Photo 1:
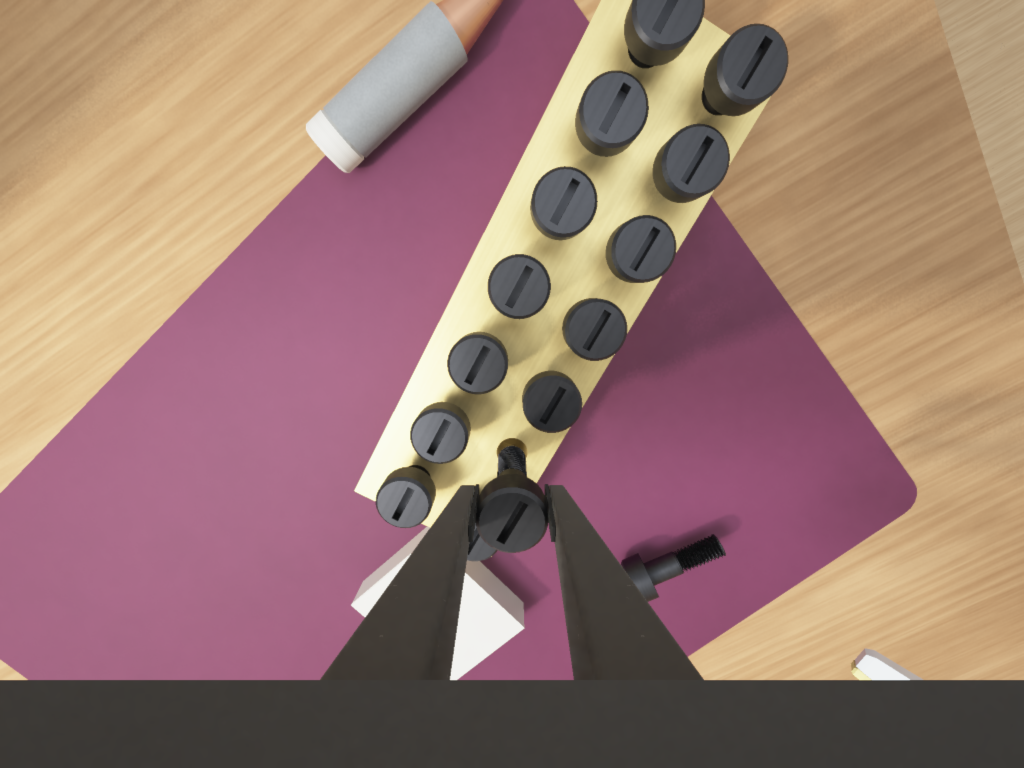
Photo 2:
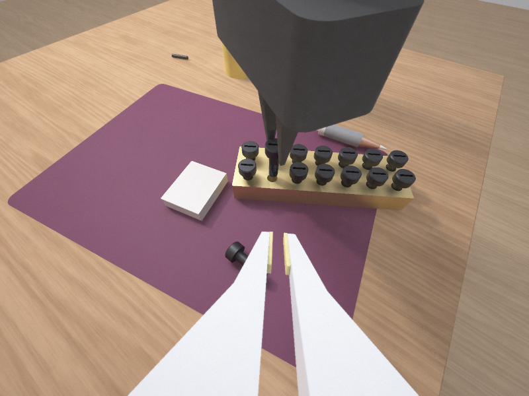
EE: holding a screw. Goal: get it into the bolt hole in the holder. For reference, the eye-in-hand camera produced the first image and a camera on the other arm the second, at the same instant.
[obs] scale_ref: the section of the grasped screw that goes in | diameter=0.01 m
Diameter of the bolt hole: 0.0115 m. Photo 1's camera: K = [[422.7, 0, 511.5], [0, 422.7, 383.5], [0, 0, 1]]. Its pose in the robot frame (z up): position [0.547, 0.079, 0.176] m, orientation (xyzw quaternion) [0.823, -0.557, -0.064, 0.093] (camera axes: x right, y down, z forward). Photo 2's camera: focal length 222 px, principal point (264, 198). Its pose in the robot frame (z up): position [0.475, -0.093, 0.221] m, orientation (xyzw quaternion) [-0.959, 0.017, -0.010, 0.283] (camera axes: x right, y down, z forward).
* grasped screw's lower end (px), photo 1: (512, 458)
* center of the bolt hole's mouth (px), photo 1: (512, 452)
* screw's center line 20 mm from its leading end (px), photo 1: (512, 483)
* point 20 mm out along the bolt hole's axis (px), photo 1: (511, 476)
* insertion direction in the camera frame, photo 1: [0.00, -0.23, 0.97]
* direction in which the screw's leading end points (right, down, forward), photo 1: [0.00, -0.23, 0.97]
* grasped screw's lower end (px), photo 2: (273, 173)
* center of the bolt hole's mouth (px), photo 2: (272, 178)
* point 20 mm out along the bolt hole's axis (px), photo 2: (273, 165)
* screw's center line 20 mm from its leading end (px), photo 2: (274, 161)
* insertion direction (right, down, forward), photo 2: [-0.01, 0.54, 0.84]
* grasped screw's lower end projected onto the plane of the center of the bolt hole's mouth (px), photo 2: (272, 177)
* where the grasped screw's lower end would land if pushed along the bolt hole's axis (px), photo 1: (512, 450)
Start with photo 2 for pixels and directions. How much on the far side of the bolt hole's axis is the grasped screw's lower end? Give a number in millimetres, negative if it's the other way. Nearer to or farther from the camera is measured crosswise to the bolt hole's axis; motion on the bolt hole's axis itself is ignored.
0
